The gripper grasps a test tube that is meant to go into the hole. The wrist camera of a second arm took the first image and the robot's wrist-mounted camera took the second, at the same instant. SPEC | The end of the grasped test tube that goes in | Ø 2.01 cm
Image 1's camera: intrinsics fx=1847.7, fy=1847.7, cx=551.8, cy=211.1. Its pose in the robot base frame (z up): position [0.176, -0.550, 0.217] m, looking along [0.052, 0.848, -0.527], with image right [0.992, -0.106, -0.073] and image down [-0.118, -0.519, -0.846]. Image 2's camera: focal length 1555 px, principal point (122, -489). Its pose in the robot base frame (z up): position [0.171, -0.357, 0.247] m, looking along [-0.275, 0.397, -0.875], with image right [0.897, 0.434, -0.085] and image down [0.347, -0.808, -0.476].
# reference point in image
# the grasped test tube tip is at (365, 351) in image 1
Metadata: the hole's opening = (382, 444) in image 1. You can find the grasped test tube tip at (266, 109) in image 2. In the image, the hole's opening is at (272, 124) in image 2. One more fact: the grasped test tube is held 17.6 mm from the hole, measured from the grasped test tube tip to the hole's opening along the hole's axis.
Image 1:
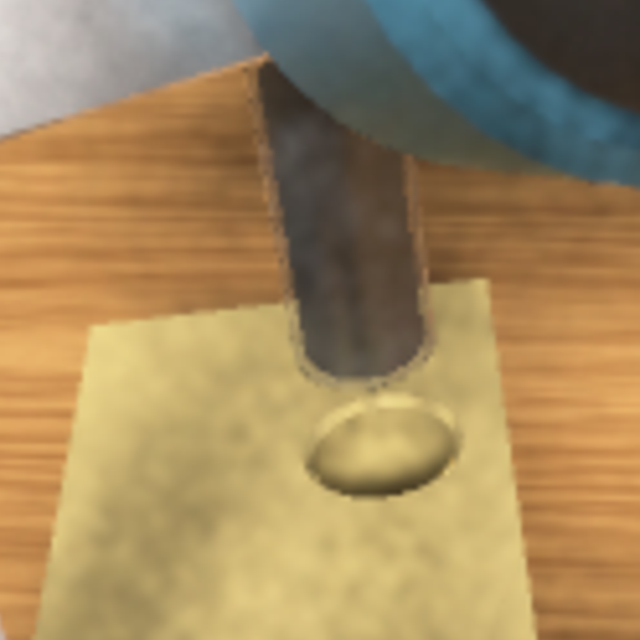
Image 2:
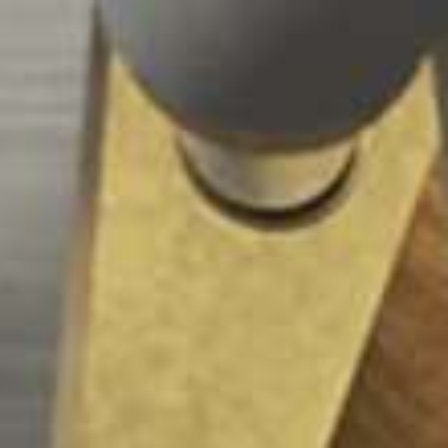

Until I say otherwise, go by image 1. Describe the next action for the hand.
Move the test tube 1 mm away from the camera. Then push it straight in.
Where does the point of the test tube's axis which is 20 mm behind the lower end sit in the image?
(348, 232)
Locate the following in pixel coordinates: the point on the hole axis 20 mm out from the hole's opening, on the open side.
(365, 334)
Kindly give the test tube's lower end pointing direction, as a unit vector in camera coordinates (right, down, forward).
[0.07, 0.85, 0.53]
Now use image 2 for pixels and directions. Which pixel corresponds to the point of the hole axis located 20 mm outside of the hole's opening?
(272, 100)
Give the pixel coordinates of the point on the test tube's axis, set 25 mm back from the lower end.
(267, 73)
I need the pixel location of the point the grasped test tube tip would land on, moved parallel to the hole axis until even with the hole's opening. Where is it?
(267, 129)
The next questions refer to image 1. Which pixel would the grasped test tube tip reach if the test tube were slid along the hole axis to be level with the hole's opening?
(381, 448)
